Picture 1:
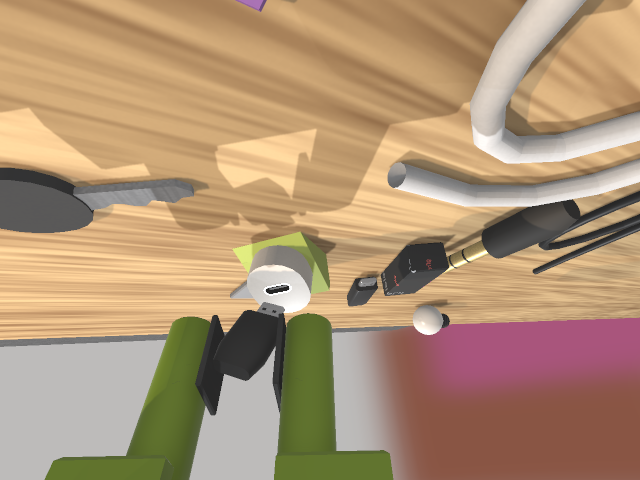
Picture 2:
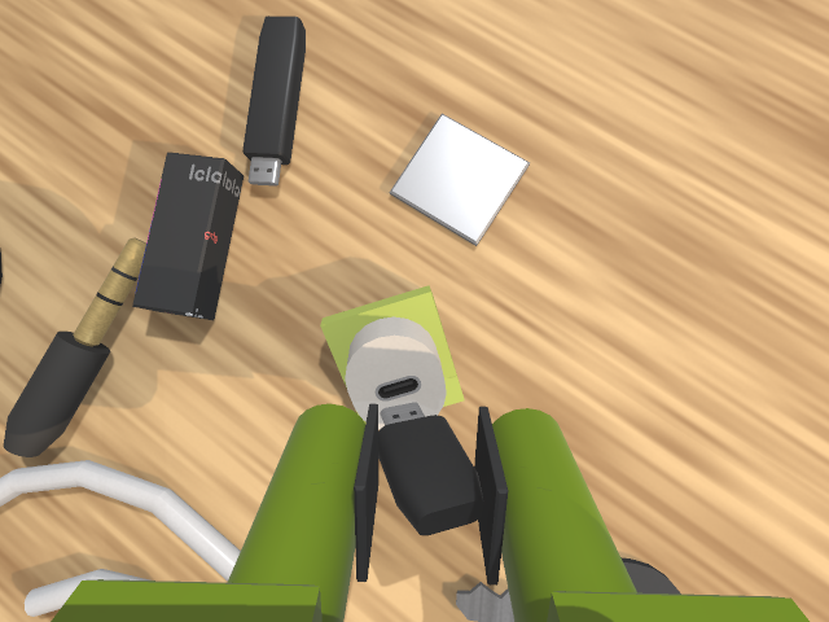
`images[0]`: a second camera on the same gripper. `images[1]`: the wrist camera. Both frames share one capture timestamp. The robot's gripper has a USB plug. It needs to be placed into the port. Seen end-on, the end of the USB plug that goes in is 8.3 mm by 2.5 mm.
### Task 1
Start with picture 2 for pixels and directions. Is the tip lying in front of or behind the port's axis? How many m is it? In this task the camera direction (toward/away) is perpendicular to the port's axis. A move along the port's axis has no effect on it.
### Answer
0.000 m
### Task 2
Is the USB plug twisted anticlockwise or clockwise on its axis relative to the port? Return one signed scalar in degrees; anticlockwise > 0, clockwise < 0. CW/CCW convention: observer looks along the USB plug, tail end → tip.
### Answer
-18
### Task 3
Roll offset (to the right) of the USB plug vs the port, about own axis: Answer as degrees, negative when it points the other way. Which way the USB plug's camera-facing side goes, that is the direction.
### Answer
18
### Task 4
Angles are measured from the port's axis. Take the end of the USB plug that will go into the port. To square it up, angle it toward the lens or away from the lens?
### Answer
Away from the lens
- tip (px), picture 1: [273, 306]
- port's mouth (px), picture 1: [277, 289]
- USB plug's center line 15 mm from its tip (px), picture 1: [252, 338]
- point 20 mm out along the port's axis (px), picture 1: [268, 337]
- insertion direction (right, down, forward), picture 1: [0.06, -0.64, 0.77]
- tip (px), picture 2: [399, 408]
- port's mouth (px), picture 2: [398, 388]
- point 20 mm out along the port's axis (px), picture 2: [400, 446]
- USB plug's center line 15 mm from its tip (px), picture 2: [424, 462]
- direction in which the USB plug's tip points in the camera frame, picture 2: [-0.33, -0.47, 0.82]
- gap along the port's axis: 0.008 m
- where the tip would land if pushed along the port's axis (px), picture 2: [398, 388]
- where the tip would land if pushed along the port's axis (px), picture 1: [277, 289]
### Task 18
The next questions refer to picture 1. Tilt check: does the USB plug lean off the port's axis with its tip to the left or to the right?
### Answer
right
